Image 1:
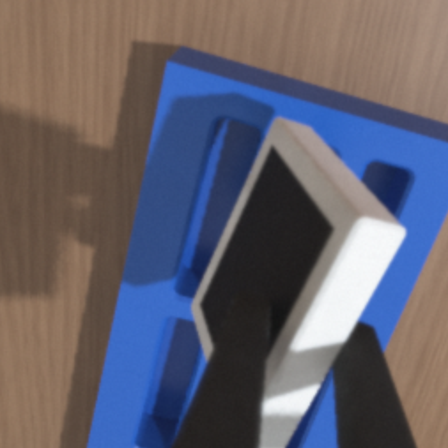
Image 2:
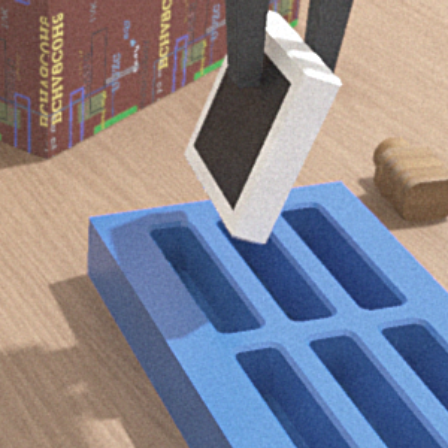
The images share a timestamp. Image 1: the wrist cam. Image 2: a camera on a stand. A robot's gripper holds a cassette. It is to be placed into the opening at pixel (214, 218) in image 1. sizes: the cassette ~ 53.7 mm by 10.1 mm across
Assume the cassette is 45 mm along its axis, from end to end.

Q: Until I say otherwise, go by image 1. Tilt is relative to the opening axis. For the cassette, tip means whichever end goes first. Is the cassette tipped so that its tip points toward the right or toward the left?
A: Its tip points toward the left.
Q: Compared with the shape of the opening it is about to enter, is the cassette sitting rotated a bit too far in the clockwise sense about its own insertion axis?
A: Yes
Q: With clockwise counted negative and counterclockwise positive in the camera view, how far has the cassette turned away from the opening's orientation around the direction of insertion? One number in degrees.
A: -8°
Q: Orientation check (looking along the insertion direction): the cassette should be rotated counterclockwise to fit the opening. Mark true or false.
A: True
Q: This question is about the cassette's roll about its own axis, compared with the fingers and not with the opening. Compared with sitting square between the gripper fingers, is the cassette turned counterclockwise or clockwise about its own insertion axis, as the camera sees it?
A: Clockwise
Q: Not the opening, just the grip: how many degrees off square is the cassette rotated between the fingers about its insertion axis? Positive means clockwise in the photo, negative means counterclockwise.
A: 7°
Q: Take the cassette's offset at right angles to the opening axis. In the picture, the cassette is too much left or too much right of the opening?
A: Too much right
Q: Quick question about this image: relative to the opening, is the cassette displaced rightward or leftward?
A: It's displaced rightward.
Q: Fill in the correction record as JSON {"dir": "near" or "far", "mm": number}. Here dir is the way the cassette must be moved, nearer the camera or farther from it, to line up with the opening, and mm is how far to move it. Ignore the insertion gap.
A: {"dir": "far", "mm": 10.2}
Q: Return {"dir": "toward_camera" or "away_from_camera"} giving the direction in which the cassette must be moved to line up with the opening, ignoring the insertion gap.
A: {"dir": "away_from_camera"}
